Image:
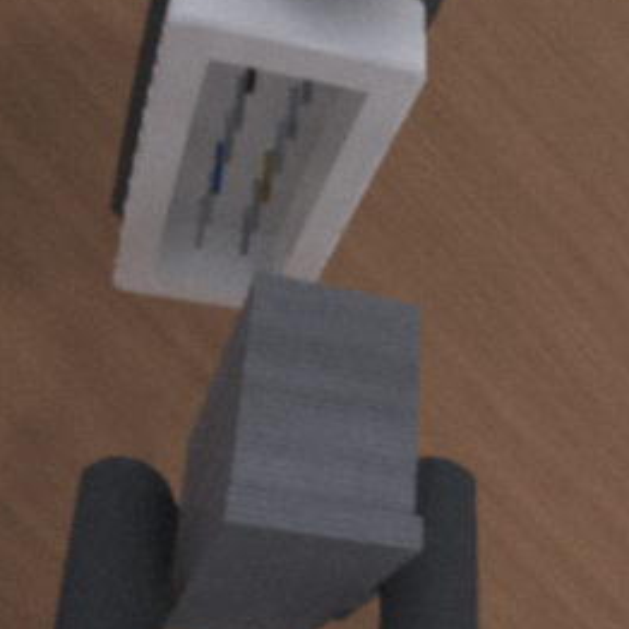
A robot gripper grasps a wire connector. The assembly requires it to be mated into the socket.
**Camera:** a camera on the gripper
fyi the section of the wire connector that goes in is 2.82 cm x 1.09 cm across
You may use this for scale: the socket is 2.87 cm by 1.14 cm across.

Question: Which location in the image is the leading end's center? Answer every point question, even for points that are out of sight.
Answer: [286, 380]
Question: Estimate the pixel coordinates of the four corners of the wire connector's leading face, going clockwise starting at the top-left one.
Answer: [256, 267], [421, 303], [308, 460], [187, 439]
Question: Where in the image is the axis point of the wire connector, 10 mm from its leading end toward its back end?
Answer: [275, 504]
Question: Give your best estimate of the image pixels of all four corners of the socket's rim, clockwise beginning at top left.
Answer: [208, 59], [369, 92], [271, 296], [150, 277]
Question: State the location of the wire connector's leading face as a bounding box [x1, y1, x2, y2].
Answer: [187, 267, 421, 460]
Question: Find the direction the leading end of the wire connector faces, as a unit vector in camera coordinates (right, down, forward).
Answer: [0.04, -0.93, 0.38]
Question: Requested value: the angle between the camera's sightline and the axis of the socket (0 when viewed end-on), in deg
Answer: 52
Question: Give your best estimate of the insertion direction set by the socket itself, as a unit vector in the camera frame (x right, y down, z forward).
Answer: [-0.01, -0.93, 0.37]
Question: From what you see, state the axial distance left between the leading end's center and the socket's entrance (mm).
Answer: 15.0
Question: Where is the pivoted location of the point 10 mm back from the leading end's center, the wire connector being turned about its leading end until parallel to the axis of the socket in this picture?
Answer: [281, 505]
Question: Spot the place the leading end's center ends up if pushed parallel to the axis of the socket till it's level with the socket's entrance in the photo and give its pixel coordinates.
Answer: [295, 220]
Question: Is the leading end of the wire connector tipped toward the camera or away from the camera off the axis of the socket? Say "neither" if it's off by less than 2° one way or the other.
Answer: neither
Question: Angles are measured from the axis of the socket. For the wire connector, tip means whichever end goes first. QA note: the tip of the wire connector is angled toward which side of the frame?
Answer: Right
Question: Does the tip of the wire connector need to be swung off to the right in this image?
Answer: No.
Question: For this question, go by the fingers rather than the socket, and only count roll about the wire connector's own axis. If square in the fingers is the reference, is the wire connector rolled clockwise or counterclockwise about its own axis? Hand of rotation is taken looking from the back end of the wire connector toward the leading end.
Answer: Clockwise
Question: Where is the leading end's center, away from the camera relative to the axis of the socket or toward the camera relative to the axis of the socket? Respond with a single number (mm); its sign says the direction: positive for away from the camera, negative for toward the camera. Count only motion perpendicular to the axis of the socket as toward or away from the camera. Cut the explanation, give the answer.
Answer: +2.9
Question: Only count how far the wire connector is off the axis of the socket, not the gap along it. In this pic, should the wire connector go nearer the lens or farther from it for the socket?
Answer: Nearer
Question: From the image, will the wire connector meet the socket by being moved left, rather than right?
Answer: Yes
